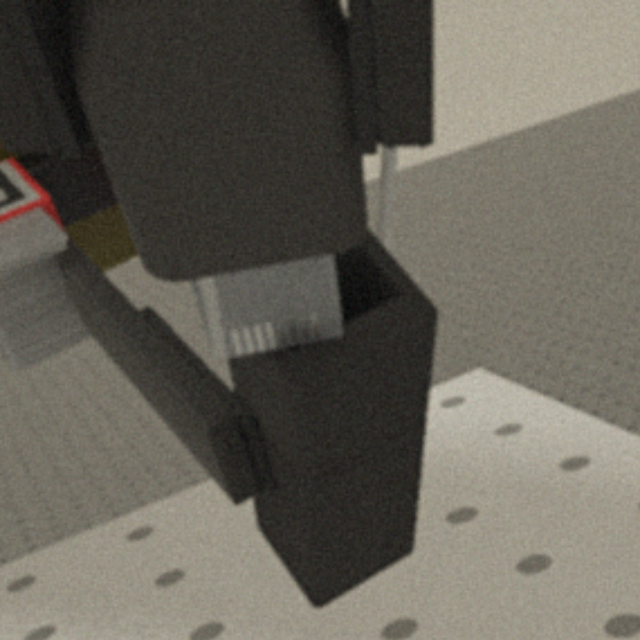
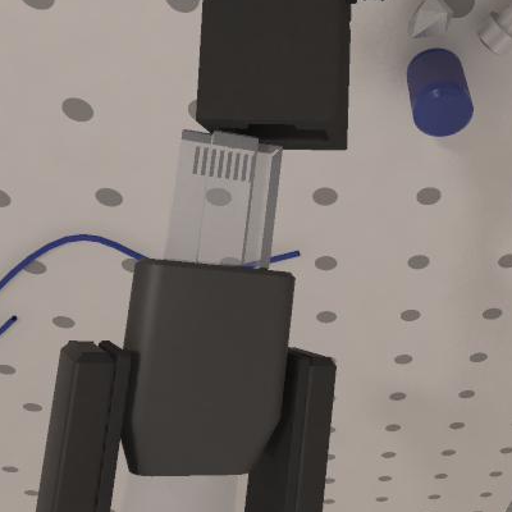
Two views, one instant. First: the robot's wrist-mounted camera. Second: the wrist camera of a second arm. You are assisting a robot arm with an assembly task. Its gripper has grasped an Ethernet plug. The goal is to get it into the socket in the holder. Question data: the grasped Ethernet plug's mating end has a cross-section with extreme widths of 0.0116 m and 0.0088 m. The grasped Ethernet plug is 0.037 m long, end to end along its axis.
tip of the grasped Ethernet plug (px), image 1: (273, 320)
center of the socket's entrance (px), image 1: (326, 296)
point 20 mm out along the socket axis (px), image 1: (319, 126)
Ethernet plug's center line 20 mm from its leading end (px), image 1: (237, 154)
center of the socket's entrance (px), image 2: (278, 136)
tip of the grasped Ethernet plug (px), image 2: (230, 142)
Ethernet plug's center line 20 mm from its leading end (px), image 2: (209, 308)
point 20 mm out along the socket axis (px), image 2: (270, 303)
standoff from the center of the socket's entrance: 0.8 mm
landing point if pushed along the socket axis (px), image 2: (230, 136)
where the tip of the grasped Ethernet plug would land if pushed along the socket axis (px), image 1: (274, 325)

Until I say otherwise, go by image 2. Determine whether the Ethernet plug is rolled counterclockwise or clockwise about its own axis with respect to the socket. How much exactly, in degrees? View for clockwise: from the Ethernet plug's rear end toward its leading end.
22 degrees clockwise

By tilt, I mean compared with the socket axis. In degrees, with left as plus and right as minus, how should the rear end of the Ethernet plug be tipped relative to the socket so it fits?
-4°

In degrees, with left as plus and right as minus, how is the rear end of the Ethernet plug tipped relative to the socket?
+4°

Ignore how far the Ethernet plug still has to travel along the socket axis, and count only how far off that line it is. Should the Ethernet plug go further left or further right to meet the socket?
right

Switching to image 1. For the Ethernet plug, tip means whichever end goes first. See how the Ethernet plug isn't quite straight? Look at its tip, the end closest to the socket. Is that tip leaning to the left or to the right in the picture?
Right

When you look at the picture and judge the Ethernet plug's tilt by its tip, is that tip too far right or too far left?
The tip is too far right.

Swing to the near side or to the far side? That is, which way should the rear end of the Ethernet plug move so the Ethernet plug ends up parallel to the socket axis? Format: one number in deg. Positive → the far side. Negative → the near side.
1

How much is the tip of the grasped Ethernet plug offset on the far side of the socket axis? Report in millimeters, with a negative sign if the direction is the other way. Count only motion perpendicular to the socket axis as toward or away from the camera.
-3.1

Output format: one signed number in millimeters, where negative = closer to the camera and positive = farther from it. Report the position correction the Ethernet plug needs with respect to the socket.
3.1
